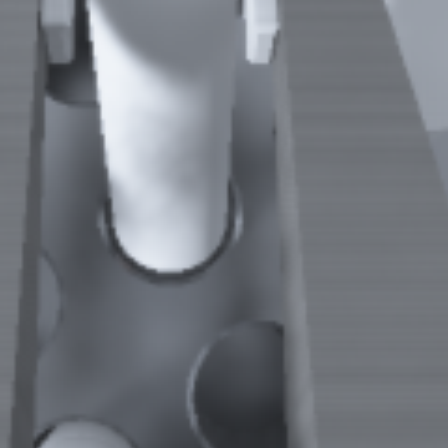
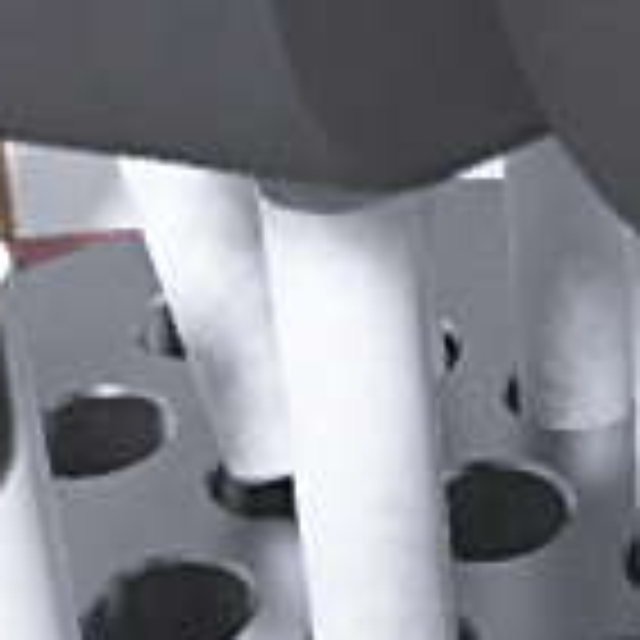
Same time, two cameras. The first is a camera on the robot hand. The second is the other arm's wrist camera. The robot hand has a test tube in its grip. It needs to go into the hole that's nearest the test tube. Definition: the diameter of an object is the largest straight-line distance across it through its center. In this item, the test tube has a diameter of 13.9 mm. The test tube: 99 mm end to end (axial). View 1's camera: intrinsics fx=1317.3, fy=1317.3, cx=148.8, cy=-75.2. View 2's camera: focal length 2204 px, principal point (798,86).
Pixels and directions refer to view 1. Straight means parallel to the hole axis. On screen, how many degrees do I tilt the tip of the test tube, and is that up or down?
20.8°, up

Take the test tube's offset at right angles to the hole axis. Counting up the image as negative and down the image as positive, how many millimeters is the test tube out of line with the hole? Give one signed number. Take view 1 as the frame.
+1 mm

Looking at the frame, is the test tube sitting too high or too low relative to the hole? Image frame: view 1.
Too low
